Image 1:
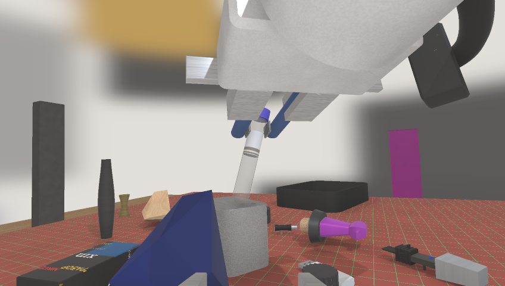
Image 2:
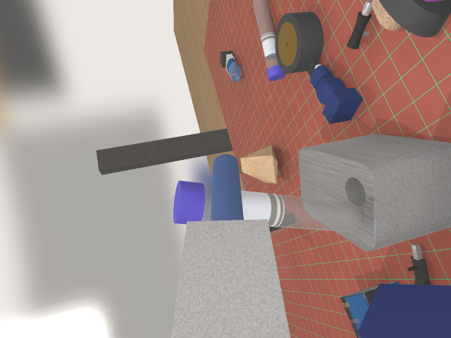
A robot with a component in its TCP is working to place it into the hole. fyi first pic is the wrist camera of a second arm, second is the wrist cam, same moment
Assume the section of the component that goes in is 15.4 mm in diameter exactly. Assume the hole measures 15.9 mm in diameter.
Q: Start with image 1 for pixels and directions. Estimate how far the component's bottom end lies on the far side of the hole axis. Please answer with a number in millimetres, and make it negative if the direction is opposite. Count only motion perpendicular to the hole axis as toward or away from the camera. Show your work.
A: Image 1: tip at [238, 203], hole at [247, 204]
Image 2: tip at [356, 217], hole at [355, 192]
Let g be the gap along the axis, d the offset away from image 1's camera, and s the offset to the right in image 1
s ≈ -8.4 mm
In image 1 it looks 0.8 mm out along the axis: 0.98 g + 0.17 d = 0.8
In image 2 it looks 12.9 mm across the axis (down is positive): -0.83 d - 0.56 s = 12.9
Solving: g = 2.5 mm, d = -9.9 mm
=> -9.9

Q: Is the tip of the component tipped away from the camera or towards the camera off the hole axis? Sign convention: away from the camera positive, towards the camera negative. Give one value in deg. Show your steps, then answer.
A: If it were straight, the component would be seen about 80° from end-on
It's seen about 90° from end-on
Its rear end leans 90 - 80 = 10° away from the camera, so its tip points towards the camera
=> -10

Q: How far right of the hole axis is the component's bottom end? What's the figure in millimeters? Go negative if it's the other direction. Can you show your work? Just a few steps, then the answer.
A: Tip at [238, 203], hole at [247, 204]
Gap along the axis ≈ 2.6 mm
Pushed straight in, it lands at [239, 206]
Its miss has a component of 8.9 px left
Scale that way ≈ 1.06 px/mm
Offset = 8.9 / 1.06 = 8.4 mm
=> -8.4

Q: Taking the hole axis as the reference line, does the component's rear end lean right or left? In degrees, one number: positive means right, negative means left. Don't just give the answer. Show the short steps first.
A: Tip at [238, 203]
50 mm back along its center line: [251, 152]
If it were straight, that would be at [237, 149]
The difference has a component of 14.1 px right
At about 1.05 px/mm, that's 14.1 / 1.05 = 13.4 mm
Its rear end leans asin(13.4 / 50) = 16° that way, so its tip points left
=> +16

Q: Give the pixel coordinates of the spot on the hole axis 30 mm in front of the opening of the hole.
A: [246, 172]

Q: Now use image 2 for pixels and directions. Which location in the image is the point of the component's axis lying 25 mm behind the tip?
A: [315, 213]

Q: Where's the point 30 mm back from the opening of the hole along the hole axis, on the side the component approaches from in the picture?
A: [304, 204]

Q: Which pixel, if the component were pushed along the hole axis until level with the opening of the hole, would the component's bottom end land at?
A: [361, 216]

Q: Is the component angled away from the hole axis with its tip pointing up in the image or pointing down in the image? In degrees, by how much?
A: 16° down

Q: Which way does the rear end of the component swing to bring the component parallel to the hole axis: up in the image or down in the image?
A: down
